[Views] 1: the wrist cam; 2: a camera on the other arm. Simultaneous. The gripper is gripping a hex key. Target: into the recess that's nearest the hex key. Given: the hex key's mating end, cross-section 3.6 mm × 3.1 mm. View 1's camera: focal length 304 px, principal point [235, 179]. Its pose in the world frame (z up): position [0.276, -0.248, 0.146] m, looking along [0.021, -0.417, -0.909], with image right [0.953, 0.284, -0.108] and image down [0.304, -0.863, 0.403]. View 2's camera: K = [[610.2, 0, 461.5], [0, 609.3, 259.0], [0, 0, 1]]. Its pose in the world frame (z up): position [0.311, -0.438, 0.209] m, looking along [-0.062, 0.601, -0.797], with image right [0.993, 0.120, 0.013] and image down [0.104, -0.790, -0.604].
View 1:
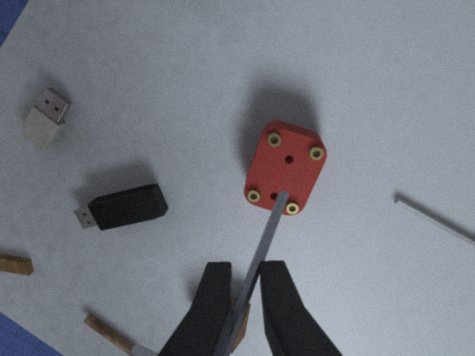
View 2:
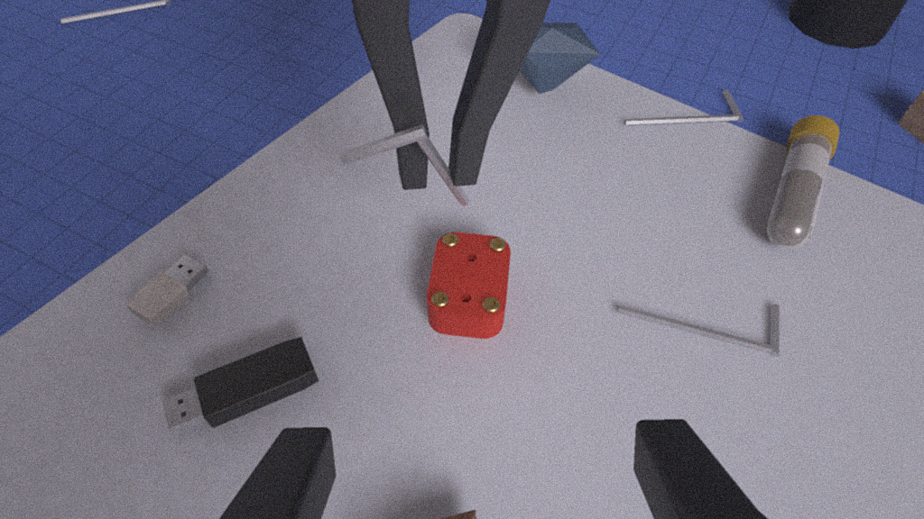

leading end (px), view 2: [464, 201]
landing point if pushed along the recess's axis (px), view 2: [463, 259]
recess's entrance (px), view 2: [471, 257]
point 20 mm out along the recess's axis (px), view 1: [291, 177]
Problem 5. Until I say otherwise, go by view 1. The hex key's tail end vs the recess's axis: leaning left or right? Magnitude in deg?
left, 20 deg
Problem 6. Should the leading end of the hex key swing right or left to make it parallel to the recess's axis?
left
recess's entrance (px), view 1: [289, 159]
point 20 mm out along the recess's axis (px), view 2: [472, 225]
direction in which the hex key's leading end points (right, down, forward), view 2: [0.20, 0.20, 0.96]
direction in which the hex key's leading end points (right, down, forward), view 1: [0.37, -0.69, 0.62]
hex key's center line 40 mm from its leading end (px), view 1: [242, 300]
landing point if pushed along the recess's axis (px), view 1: [281, 160]
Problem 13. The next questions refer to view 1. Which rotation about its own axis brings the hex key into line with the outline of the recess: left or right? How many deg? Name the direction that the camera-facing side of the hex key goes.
Can't tell exactly from this view: somewhere between 14 deg right and 46 deg right. A closer look or another angle would help.
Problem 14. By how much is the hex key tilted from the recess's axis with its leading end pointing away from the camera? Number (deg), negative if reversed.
-20
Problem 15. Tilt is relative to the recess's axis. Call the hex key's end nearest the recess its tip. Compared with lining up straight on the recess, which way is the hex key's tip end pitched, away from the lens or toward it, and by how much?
Toward the lens, 20°
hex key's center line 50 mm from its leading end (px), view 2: [428, 149]
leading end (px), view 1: [284, 193]
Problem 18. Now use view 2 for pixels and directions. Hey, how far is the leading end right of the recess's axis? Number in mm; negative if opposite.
-3.3
